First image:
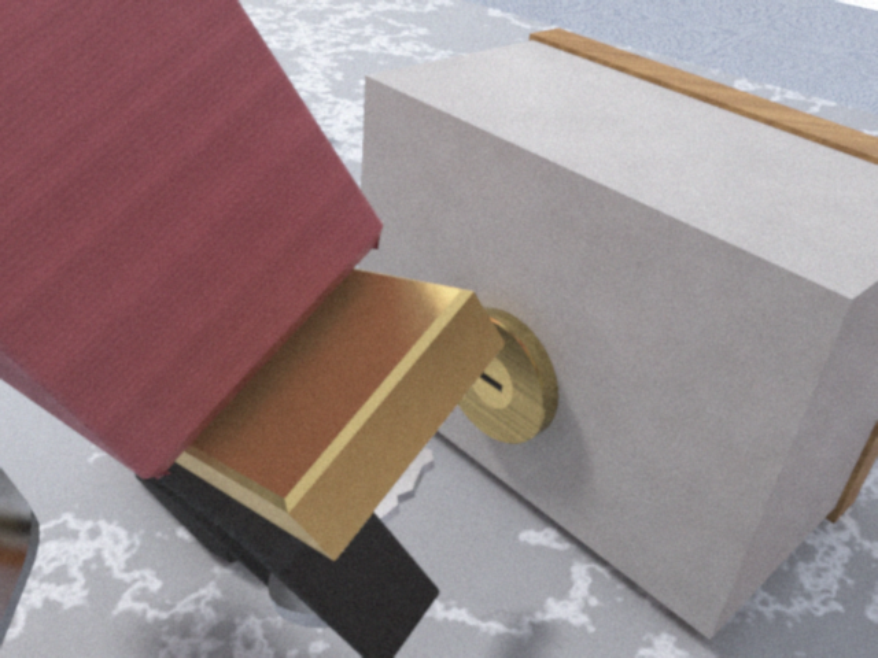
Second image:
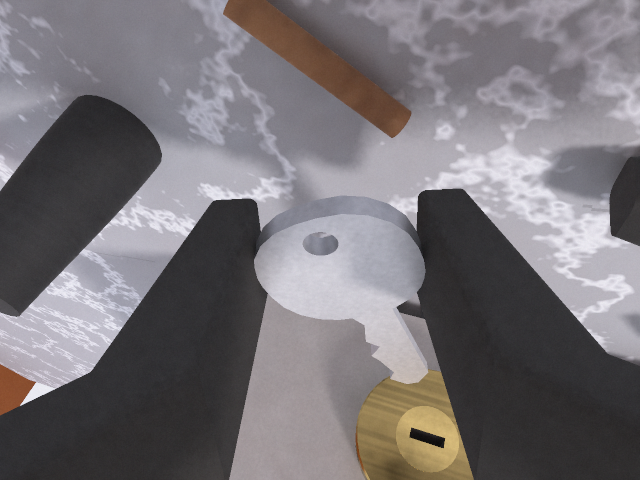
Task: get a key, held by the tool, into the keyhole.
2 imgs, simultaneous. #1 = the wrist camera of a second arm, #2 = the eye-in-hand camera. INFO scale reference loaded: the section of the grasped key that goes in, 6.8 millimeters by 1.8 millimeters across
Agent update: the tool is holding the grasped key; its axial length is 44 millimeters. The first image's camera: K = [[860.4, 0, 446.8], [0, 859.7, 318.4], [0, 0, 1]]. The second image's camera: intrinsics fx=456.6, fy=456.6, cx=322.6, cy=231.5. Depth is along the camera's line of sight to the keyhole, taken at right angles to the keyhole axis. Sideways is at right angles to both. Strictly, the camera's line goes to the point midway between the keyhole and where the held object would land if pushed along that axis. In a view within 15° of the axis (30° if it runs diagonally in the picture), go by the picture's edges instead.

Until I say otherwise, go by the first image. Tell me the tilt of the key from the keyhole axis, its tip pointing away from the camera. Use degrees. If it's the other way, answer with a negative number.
13
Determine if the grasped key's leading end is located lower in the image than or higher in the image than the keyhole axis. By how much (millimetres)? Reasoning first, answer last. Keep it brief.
Tip at [427, 452], keyhole at [490, 380]
Gap along the axis ≈ 23.3 mm
Pushed straight in, it lands at [508, 405]
Its miss has a component of 30.4 px down in the image
Scale that way ≈ 4.79 px/mm
Offset = 30.4 / 4.79 = 6.3 mm
So: Lower, 6.3 mm
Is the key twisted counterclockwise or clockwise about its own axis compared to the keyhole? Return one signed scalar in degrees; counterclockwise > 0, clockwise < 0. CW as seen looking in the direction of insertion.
19
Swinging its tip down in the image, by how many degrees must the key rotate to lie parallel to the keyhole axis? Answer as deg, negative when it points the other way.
15
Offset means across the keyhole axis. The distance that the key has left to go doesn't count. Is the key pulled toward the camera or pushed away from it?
pulled
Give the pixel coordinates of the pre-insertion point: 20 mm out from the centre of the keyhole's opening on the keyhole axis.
[420, 419]
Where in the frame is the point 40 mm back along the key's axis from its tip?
[311, 601]
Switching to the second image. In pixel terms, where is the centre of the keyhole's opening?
[427, 437]
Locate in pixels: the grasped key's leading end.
[412, 378]
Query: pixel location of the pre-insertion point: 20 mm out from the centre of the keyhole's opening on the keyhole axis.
[440, 410]
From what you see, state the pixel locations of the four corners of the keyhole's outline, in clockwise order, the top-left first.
[411, 427], [445, 438], [443, 448], [409, 437]
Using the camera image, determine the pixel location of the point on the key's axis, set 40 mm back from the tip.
[319, 233]
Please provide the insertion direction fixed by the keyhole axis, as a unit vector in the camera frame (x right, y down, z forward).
[0.06, 0.60, 0.80]
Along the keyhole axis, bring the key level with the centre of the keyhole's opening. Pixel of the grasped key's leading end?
[402, 415]
